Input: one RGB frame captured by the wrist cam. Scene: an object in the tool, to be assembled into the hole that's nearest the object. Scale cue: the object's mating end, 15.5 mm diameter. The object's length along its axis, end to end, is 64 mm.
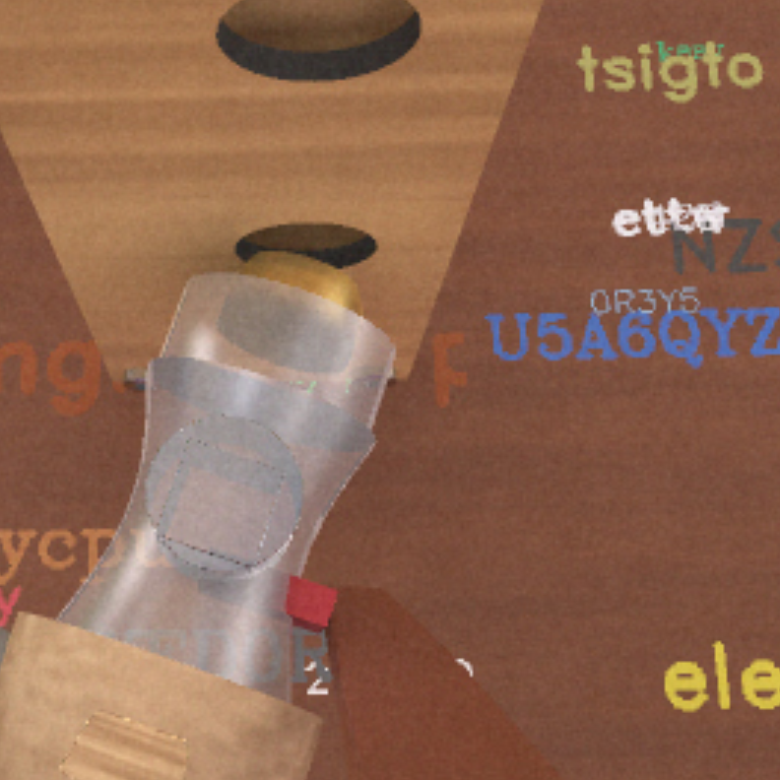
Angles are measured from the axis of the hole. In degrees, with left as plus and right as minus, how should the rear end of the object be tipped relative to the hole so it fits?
-19.0°

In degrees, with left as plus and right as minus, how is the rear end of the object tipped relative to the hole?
+19.0°

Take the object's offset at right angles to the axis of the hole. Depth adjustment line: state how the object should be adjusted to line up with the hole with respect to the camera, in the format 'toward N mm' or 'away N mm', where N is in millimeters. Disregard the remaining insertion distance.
toward 1.9 mm

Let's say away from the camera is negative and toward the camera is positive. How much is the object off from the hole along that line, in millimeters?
-1.9 mm
